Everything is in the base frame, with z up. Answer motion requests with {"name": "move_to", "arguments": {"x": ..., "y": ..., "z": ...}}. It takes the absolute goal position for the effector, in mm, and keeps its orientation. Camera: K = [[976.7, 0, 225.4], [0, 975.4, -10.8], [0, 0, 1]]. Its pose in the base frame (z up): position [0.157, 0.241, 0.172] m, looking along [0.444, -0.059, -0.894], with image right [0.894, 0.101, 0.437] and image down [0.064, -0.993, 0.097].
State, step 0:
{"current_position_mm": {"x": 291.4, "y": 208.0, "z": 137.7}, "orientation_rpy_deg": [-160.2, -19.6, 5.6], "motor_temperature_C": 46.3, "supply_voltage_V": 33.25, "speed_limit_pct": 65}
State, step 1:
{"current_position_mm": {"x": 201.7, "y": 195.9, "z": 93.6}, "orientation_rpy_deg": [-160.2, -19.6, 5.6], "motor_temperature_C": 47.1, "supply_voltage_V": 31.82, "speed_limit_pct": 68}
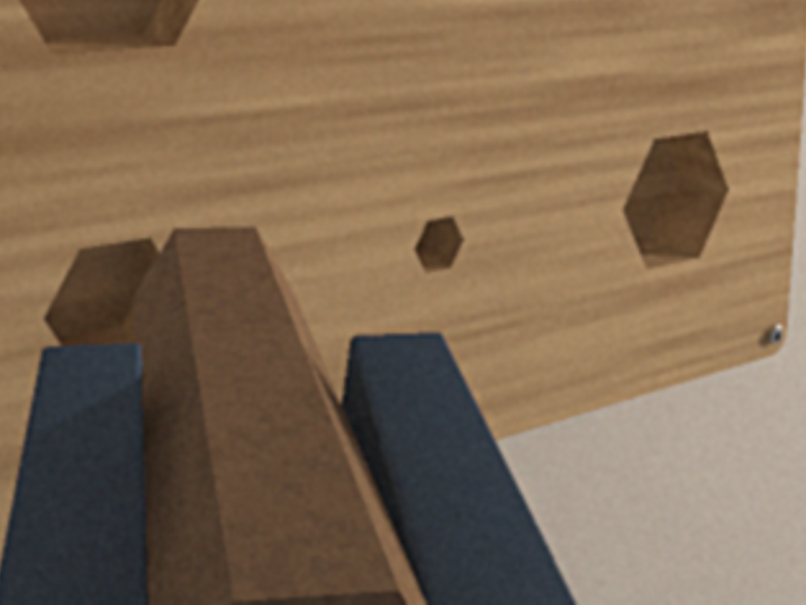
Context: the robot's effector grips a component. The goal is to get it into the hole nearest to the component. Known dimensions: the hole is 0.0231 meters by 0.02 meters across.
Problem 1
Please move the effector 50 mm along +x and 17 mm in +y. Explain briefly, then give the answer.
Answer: Now at {"x": 201.7, "y": 195.9, "z": 93.6}
Move by {"x": 50.0, "y": 17.0, "z": 0.0}
x: 201.7 + 50.0 = 251.7
y: 195.9 + 17.0 = 212.9
z: 93.6 + 0.0 = 93.6
Final answer: {"name": "move_to", "arguments": {"x": 251.7, "y": 212.9, "z": 93.6}}
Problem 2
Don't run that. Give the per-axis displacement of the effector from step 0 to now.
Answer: {"x": -89.7, "y": -12.1, "z": -44.1}
